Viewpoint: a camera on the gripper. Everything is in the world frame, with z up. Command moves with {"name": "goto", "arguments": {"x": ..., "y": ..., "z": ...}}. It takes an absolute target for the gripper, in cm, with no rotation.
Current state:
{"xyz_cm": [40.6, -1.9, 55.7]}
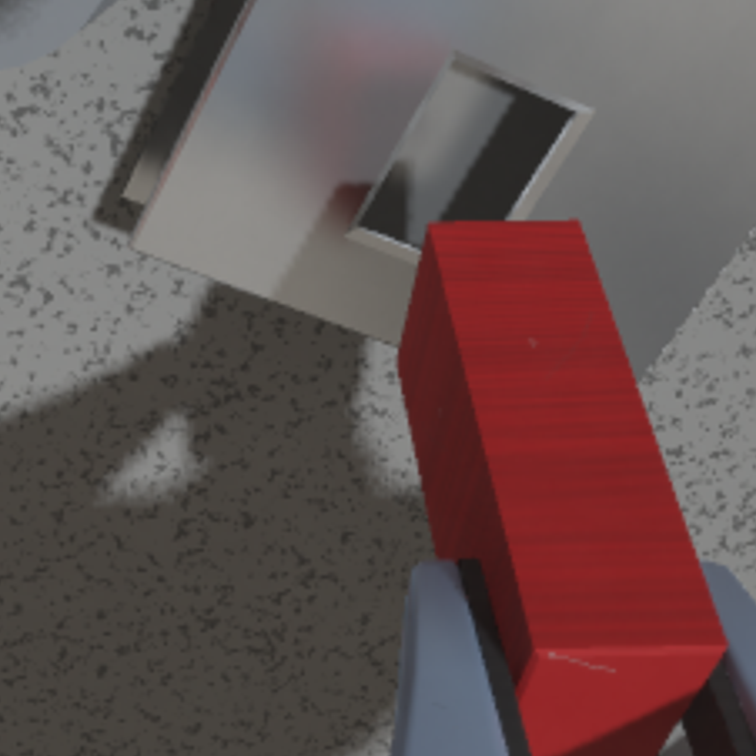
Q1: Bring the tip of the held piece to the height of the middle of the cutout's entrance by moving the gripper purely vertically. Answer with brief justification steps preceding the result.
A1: Now at [40.6, -1.9, 55.7]
Move by [0.0, 0.0, -1.4]
x: 40.6 + 0.0 = 40.6
y: -1.9 + 0.0 = -1.9
z: 55.7 - 1.4 = 54.3
Final answer: {"name": "goto", "arguments": {"x": 40.6, "y": -1.9, "z": 54.3}}
